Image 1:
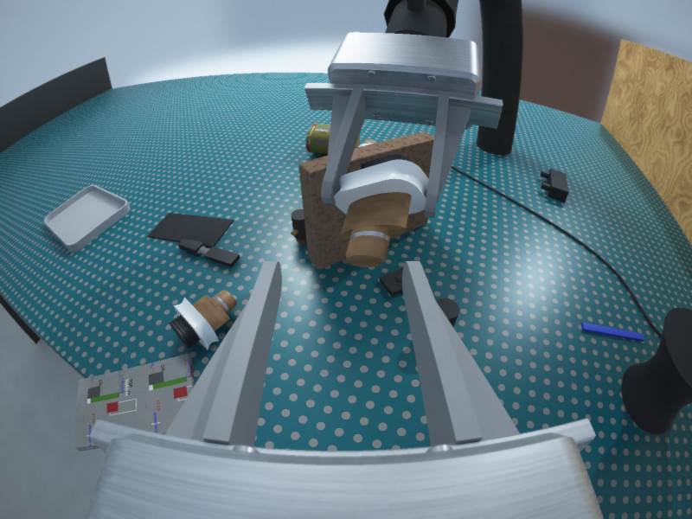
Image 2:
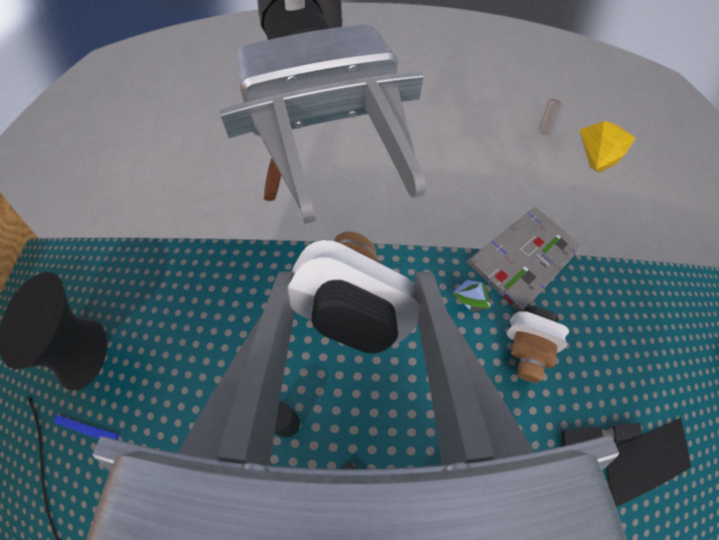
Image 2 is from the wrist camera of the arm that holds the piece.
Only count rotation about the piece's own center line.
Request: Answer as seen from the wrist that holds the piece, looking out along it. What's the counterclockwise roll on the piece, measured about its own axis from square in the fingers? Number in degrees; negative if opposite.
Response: -31
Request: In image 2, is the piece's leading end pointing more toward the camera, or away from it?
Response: away
